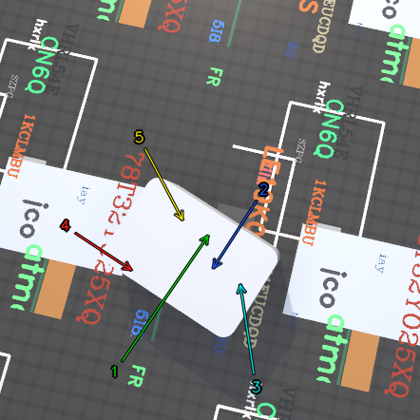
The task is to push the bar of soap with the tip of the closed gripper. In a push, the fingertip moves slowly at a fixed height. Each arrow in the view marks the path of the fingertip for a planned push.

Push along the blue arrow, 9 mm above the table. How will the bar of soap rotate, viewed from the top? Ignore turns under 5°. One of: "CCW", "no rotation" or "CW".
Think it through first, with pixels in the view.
The push goes from (256, 200) to (213, 267).
In the view, it goes mostly down.
The center of mass is at (196, 254).
The push's line passes right of the center of mass.
Pushing down, right of the center of mass, turns it clockwise.
Answer: CW
